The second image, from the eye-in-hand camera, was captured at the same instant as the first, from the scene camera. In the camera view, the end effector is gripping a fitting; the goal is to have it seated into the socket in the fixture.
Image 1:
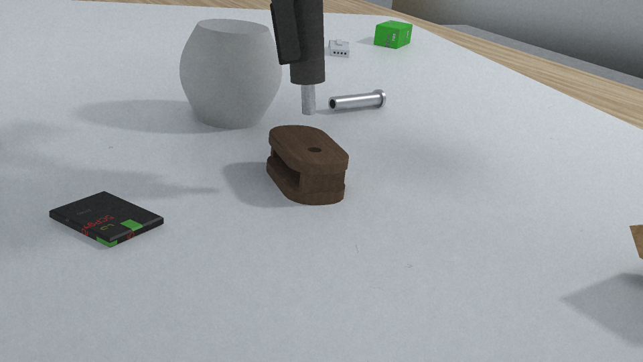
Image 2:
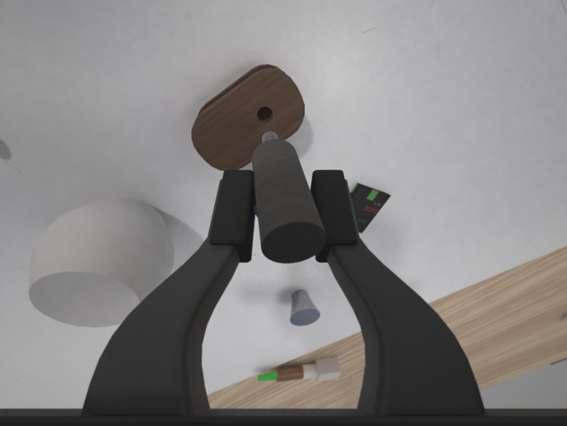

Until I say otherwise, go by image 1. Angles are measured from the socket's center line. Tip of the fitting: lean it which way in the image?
Left

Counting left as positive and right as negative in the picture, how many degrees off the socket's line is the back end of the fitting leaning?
8°

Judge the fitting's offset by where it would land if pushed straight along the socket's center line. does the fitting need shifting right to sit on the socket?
yes
